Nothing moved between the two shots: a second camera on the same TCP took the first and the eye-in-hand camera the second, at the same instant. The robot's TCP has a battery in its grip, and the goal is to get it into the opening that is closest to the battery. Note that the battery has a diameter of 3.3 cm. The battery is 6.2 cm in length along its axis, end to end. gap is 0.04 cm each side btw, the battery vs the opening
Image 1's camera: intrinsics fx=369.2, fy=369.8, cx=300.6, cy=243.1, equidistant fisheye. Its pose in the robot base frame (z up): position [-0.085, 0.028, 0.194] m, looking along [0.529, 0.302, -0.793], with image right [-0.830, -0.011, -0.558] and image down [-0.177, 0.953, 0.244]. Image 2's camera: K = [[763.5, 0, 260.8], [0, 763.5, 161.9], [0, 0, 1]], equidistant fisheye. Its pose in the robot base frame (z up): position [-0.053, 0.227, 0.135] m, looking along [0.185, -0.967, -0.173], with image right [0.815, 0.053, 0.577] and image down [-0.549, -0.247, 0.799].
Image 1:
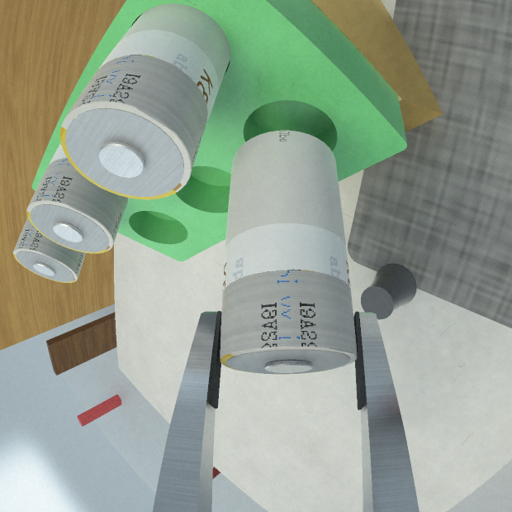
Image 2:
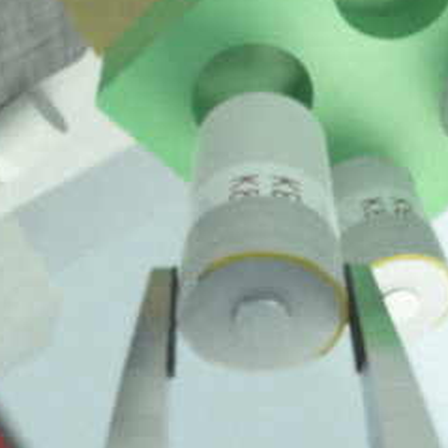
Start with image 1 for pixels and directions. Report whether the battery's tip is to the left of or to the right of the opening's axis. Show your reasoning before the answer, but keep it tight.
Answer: Leading end at (284, 167), opening at (290, 137)
Gap along the axis ≈ 18.5 mm
Pushed straight in, it lands at (288, 128)
Its miss has a component of 2.4 px left
Scale that way ≈ 2.83 px/mm
Offset = 2.4 / 2.83 = 0.8 mm
Final answer: left
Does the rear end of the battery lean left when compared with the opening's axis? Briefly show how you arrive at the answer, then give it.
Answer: Leading end at (284, 167)
50 mm back along its center line: (287, 321)
If it were straight, that would be at (267, 320)
The difference has a component of 19.7 px right
At about 4.0 px/mm, that's 19.7 / 4.0 = 4.9 mm
Its rear end leans asin(4.9 / 50) = 6° that way, so its leading end points left
Final answer: no
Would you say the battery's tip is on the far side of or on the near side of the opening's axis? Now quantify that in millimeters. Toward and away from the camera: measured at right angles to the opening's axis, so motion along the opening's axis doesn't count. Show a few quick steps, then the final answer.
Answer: Image 1: leading end at (284, 167), opening at (290, 137)
Image 2: leading end at (260, 148), opening at (252, 99)
Let g be the gap along the axis, d the offset away from image 1's camera, and s the offset to the right in image 1
s ≈ -0.8 mm
In image 1 it looks 9.8 mm out along the axis: 0.69 g + 0.72 d = 9.8
In image 2 it looks 12.7 mm out along the axis: 0.48 g - 0.84 d - 0.25 s = 12.7
Solving: g = 18.6 mm, d = -4.2 mm
Final answer: near side, 4.2 mm
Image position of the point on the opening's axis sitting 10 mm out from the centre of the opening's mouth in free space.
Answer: (287, 157)
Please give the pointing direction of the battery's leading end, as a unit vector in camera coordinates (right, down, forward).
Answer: [-0.04, -0.87, 0.49]
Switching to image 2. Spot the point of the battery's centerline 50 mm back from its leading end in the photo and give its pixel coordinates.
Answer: (261, 280)
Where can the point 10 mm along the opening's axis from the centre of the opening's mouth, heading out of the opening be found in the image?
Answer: (256, 117)
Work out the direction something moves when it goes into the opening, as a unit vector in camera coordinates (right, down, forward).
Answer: [-0.10, -0.54, 0.83]
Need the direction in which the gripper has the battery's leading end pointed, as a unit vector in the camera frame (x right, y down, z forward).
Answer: [-0.01, -0.54, 0.84]
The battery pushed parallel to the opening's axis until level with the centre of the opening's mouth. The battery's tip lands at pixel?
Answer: (253, 113)
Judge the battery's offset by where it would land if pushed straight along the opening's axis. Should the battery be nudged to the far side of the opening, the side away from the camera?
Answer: No
